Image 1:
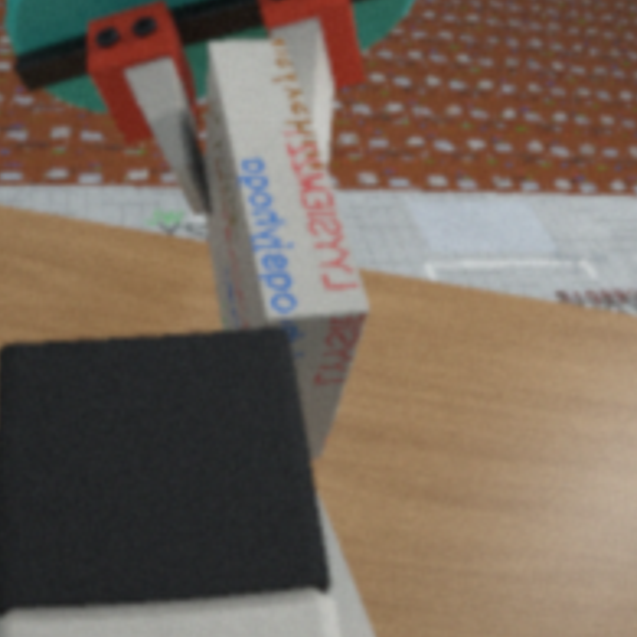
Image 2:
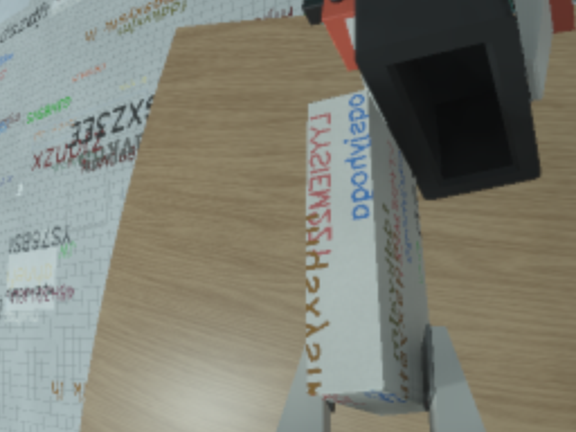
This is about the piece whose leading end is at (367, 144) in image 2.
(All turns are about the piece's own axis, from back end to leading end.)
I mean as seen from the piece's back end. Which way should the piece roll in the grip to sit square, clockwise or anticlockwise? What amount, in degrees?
Clockwise, 17°

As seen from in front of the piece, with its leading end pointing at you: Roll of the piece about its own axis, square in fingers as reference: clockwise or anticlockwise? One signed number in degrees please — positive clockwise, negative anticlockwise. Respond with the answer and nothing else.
17

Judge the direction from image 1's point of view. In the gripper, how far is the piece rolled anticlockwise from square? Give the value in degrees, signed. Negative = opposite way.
-17

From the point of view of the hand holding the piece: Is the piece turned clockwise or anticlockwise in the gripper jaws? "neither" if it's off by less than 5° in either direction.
Anticlockwise
